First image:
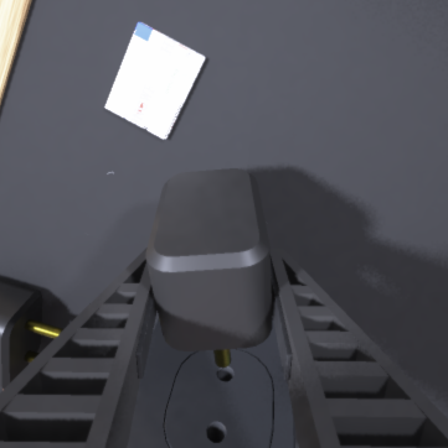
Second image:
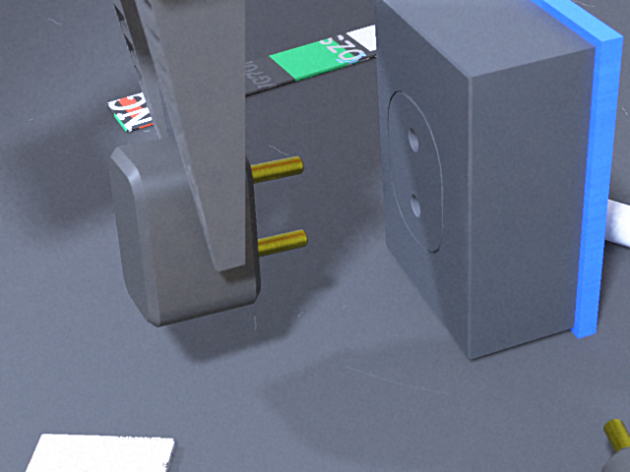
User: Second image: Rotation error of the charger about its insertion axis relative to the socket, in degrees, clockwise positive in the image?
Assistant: -9
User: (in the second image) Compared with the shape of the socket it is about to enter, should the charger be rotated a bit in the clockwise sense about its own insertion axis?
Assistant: Yes
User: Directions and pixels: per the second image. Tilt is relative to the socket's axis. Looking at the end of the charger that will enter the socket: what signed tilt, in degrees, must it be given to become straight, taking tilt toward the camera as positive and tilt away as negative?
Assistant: 7°
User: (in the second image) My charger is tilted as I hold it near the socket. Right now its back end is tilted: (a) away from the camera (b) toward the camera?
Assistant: b
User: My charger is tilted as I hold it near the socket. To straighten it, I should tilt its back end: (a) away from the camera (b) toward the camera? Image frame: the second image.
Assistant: a
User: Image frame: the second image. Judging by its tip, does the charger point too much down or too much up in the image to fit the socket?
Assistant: down
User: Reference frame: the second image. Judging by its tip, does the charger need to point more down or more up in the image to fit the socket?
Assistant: up
